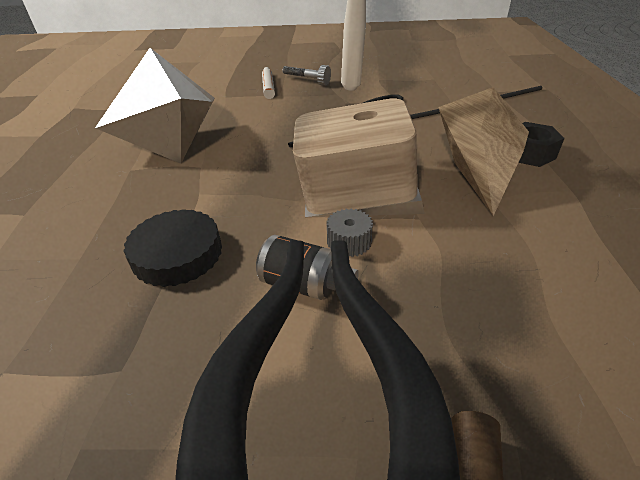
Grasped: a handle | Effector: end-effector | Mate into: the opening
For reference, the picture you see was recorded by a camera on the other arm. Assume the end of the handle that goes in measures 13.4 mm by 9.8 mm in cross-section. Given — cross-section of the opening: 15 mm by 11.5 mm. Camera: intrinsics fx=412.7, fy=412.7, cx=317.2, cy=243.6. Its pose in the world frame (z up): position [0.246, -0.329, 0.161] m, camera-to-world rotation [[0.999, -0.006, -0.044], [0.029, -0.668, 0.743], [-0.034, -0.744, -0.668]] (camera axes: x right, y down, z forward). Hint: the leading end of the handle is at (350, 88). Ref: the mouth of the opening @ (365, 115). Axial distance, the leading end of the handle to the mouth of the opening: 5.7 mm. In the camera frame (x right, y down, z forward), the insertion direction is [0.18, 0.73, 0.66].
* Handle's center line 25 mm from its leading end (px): (353, 50)
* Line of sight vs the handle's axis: 64°
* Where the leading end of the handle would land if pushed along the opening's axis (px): (351, 96)

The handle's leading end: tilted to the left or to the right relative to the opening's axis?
Left

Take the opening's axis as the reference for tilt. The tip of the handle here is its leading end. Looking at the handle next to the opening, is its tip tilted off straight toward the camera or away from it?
Its tip is tilted off away from the camera.

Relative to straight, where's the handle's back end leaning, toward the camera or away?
It's leaning toward the camera.

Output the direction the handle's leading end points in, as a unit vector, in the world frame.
[-0.04, 0.08, -1.00]

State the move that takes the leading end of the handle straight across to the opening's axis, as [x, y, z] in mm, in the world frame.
[7.5, -31.7, 0.9]

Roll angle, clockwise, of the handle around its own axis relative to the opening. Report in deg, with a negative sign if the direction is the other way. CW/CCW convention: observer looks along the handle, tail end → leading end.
+18

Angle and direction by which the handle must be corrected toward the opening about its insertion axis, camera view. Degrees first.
18° counterclockwise

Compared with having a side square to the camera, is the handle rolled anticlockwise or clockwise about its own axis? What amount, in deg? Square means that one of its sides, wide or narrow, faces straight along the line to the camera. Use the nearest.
12° clockwise

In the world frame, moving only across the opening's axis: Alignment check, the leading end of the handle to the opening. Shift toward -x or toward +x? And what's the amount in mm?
7 mm +x

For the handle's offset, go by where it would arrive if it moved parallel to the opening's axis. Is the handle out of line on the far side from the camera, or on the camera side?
On the far side from the camera, 32 mm.

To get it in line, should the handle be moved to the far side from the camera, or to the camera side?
To the camera side, 32 mm.

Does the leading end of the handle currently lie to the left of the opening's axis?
Yes

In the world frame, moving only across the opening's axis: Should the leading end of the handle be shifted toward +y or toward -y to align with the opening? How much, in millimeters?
32 mm -y
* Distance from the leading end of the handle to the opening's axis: 33 mm
